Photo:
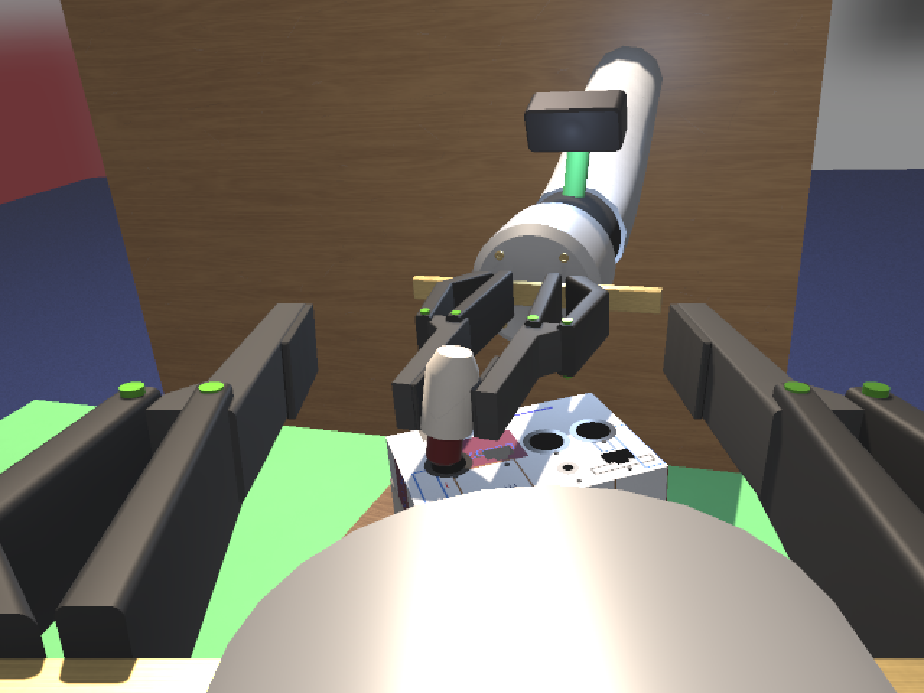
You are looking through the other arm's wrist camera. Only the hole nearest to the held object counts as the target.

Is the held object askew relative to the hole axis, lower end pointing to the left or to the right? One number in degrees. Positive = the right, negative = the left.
-10

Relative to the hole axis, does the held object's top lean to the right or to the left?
Right

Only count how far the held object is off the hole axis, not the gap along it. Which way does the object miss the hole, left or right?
left

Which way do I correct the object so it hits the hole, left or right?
right

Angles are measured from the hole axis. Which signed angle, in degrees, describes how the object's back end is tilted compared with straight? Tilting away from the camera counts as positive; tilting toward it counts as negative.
+3°

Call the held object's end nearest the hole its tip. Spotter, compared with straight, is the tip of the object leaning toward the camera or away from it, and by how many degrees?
Toward the camera, 3°
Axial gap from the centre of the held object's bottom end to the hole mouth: 4.6 mm

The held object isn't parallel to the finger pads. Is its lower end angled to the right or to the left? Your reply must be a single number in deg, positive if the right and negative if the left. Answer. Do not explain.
-8
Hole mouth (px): (448, 463)
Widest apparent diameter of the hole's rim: 36 px
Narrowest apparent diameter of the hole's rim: 20 px
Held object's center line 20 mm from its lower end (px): (447, 414)
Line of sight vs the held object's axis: 61°
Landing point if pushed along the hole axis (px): (443, 470)
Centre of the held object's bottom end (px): (442, 460)
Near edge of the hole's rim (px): (449, 473)
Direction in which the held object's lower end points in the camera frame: [-0.10, 0.93, 0.35]

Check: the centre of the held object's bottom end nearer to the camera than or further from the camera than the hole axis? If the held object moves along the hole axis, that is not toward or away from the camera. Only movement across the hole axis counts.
Nearer
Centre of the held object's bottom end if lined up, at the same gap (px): (447, 454)
